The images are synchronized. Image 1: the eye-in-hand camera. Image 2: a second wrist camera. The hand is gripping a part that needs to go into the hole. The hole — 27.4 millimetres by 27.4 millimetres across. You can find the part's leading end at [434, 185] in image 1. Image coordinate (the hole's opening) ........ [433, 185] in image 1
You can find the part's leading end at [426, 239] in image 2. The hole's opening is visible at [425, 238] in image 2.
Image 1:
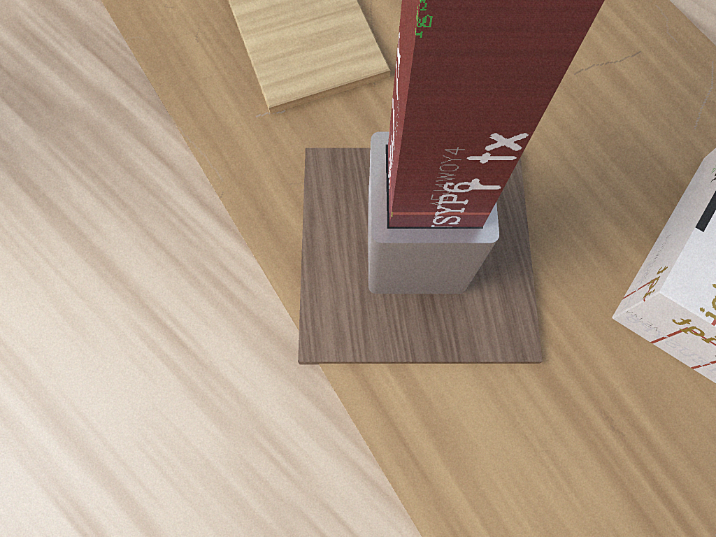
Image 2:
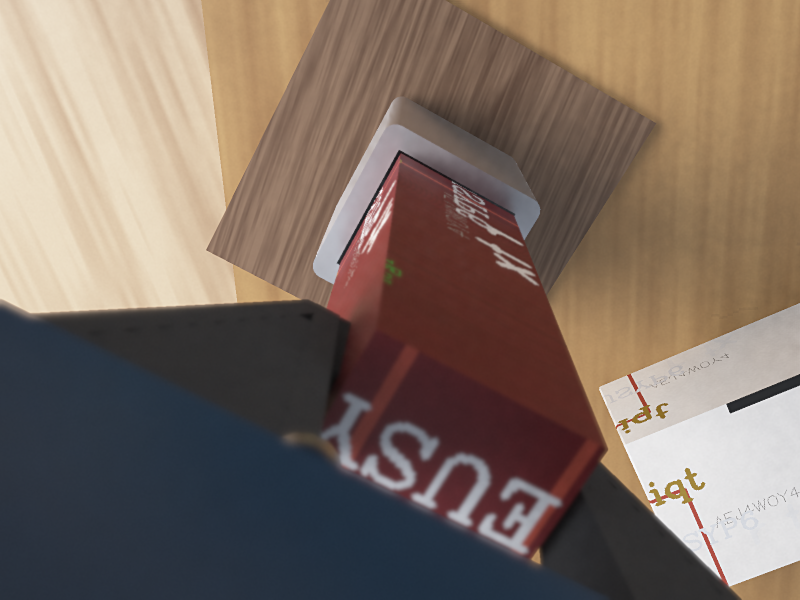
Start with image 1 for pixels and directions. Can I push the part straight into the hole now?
Yes. It's lined up and straight, so guide it straight in.

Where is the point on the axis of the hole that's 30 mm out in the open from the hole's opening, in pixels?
[448, 127]

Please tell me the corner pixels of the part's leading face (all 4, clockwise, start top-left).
[387, 145], [476, 145], [482, 227], [389, 227]

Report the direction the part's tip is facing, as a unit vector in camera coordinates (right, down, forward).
[0.00, 0.32, 0.95]

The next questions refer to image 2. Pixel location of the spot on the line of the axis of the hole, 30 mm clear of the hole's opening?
[425, 282]

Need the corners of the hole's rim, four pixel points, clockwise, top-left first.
[398, 149], [515, 214], [449, 322], [336, 263]

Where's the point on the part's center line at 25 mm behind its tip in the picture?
[426, 275]

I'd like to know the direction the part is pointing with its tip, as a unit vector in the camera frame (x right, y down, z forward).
[0.02, -0.32, 0.95]

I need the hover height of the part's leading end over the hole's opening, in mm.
0.2

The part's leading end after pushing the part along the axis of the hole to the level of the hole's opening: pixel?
[426, 239]

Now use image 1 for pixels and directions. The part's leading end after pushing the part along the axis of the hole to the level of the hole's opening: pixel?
[434, 185]

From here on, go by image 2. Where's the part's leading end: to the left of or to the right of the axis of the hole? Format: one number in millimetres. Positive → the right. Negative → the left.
0.3

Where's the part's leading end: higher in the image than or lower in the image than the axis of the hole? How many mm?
0.1 mm lower

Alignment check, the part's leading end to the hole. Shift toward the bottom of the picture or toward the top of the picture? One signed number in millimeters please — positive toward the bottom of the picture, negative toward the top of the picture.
-0.1
